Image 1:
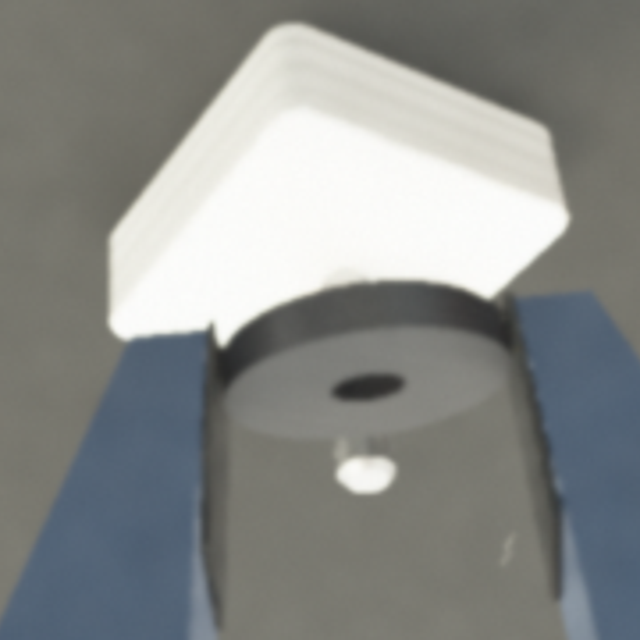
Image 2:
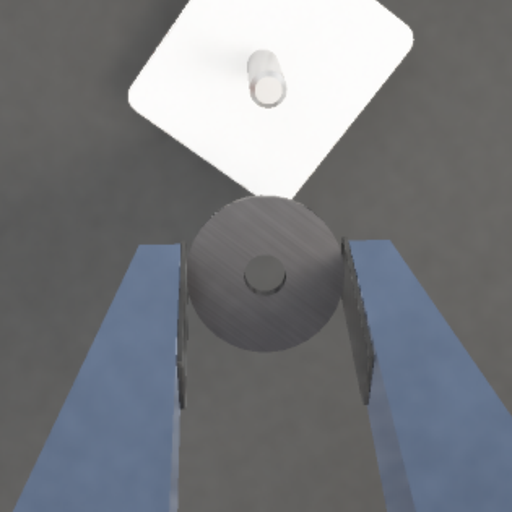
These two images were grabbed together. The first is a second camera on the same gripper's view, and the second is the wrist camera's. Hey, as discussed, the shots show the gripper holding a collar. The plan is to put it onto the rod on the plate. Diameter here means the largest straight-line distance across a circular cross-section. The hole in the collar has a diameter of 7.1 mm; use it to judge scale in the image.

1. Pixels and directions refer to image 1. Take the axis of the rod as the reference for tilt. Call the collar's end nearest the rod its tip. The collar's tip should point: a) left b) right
b
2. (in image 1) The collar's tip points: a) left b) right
a
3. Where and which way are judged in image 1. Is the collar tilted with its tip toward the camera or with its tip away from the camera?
It's tilted 13° with its tip toward the camera.
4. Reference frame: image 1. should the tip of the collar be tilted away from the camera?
yes
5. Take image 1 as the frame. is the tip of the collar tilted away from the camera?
no
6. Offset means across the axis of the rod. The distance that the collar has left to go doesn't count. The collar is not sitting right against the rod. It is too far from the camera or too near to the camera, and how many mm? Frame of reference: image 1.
Too near to the camera, by 30.8 mm.
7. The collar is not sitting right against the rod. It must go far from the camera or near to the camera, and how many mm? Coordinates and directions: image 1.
Far from the camera, by 30.8 mm.
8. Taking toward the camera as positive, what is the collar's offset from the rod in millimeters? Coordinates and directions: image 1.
30.8 mm
